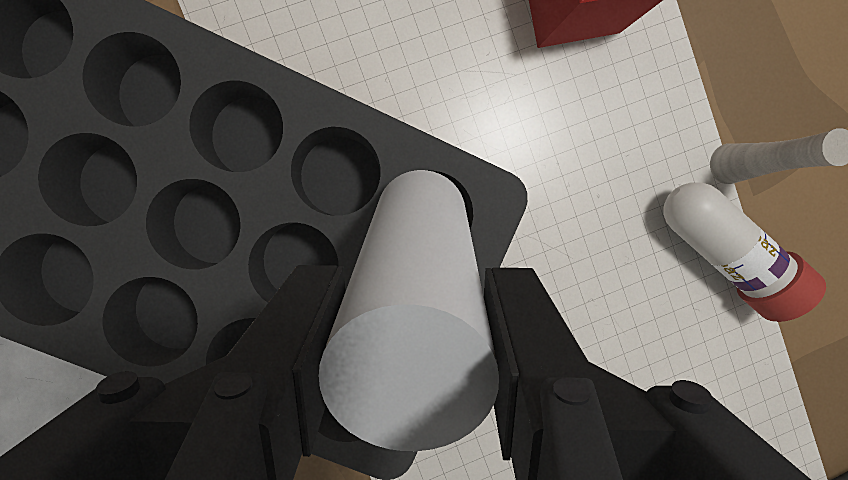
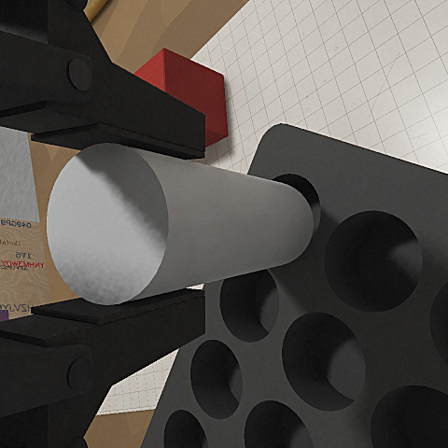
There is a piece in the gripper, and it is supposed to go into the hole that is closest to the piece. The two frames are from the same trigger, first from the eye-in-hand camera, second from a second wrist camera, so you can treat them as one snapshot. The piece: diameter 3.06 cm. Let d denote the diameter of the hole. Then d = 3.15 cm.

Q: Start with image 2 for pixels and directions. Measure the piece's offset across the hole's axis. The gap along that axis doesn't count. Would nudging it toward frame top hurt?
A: No

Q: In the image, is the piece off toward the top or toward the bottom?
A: Bottom

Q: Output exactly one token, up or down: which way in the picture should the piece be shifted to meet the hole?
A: up

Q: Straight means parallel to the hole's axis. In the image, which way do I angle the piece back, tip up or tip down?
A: Tip down

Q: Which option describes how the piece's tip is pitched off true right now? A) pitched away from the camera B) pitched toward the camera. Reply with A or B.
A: A

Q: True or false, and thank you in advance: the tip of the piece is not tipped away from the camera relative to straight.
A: False
